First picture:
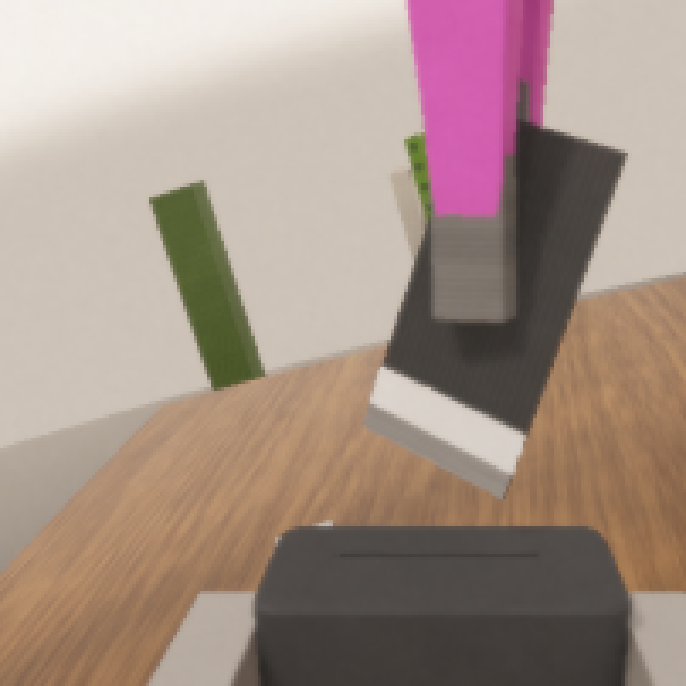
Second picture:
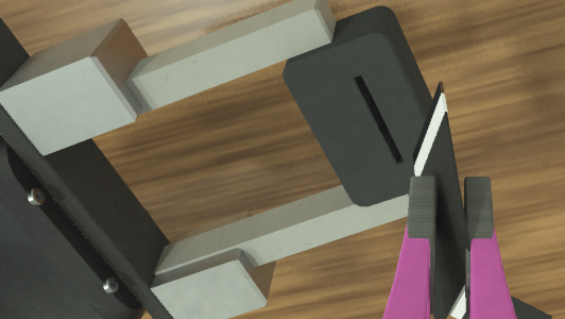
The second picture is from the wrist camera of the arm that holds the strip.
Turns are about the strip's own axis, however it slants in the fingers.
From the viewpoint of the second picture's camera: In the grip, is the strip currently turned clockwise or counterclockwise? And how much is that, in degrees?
15.6 degrees clockwise
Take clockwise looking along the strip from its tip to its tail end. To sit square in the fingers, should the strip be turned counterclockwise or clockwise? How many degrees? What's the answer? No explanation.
15.6 degrees clockwise
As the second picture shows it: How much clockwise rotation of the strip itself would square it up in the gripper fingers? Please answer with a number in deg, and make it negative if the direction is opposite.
-15.6
